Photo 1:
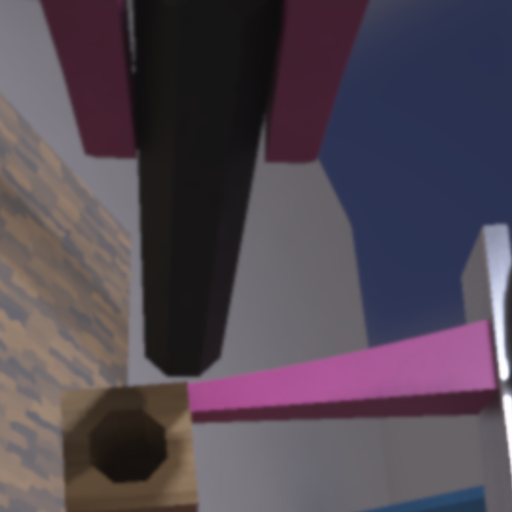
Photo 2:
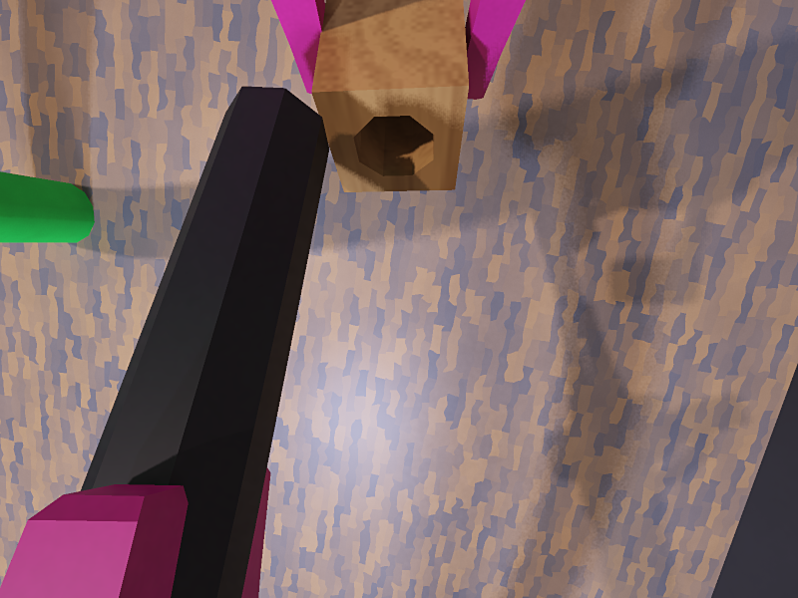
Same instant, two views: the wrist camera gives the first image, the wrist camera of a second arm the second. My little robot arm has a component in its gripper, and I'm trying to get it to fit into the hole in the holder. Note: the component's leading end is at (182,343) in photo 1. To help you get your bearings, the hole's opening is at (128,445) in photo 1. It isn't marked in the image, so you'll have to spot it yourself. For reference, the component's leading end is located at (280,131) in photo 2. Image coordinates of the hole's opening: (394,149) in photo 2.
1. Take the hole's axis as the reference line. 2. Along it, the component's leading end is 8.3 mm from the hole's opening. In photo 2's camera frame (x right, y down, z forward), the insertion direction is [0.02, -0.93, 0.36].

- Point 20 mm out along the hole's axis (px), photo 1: (117,407)
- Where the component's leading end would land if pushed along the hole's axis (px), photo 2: (286,96)
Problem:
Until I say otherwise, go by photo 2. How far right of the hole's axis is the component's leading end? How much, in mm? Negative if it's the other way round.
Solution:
-21
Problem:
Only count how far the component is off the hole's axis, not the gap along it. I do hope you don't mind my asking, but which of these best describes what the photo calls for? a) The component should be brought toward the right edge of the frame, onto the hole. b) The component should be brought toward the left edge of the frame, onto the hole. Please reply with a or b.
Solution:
a
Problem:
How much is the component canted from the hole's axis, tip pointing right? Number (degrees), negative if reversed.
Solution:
3
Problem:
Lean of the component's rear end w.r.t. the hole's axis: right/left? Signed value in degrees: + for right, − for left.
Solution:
-3
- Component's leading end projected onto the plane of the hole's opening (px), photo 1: (182,362)
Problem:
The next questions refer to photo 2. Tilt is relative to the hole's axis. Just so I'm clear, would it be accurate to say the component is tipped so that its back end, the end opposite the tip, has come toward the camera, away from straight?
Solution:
Yes
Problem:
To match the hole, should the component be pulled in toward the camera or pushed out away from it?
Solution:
Pushed out
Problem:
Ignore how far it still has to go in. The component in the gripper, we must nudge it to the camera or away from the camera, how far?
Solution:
Away from the camera, 7 mm.
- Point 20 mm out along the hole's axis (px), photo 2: (392,231)
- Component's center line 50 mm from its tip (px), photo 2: (189,452)
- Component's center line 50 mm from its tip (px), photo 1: (196,144)
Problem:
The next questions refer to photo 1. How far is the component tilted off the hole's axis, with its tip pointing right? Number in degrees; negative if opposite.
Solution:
-3
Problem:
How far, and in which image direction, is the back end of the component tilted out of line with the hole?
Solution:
3° to the right
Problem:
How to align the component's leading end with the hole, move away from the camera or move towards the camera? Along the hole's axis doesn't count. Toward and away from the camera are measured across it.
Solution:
Towards
